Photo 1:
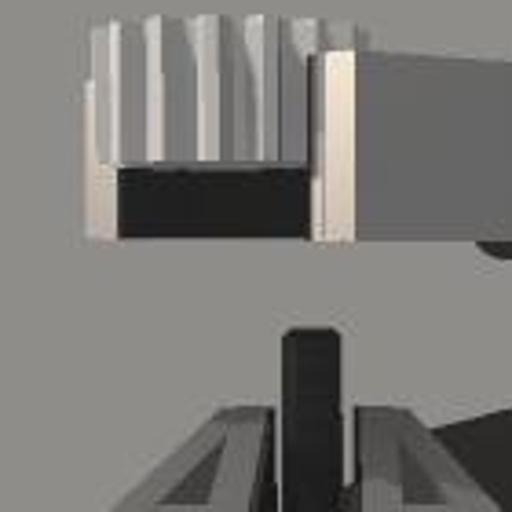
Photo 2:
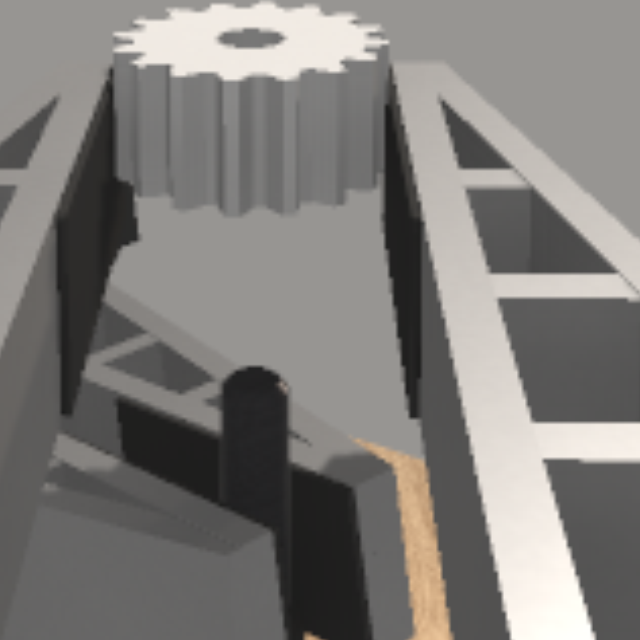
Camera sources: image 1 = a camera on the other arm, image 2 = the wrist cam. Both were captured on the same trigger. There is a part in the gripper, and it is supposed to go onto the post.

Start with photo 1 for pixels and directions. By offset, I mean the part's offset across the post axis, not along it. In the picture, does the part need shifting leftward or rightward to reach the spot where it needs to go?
It needs shifting rightward.
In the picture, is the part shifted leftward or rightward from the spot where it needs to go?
It's shifted leftward.
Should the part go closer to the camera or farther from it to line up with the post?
Farther
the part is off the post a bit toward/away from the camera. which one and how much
toward, 7.9 mm
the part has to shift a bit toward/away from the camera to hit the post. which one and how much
away, 7.9 mm
